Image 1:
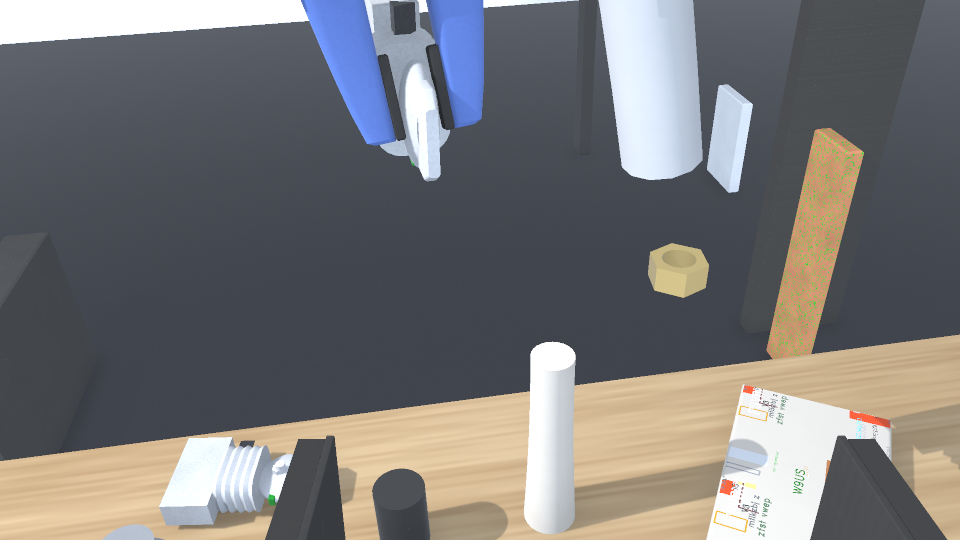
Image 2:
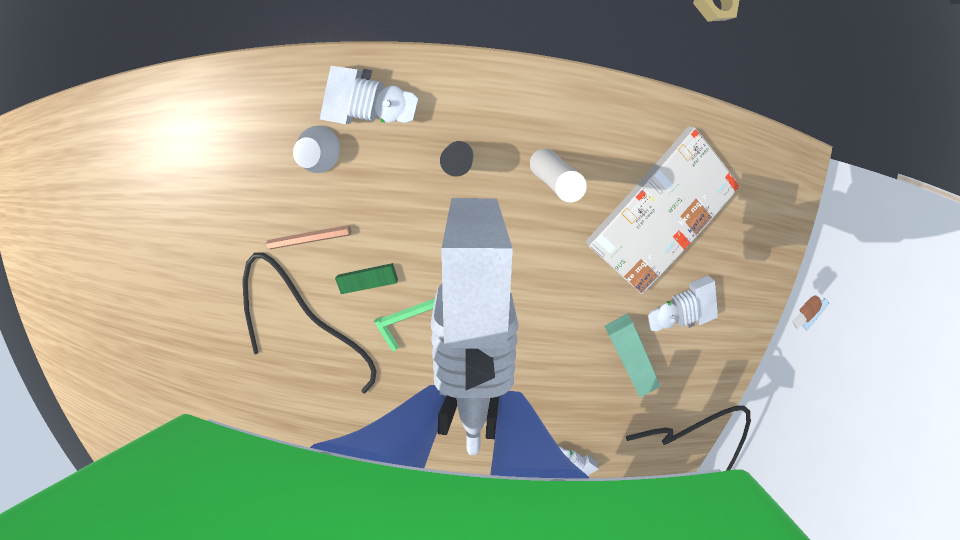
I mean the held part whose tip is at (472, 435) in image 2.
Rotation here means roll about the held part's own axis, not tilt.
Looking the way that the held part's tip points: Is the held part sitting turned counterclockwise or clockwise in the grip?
counterclockwise

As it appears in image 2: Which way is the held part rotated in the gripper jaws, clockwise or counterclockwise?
counterclockwise

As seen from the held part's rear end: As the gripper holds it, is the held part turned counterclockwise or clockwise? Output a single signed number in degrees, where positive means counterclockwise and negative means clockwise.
7

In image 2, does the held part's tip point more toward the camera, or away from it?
away

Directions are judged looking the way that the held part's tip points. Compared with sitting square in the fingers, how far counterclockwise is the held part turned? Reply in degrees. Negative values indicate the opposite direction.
7
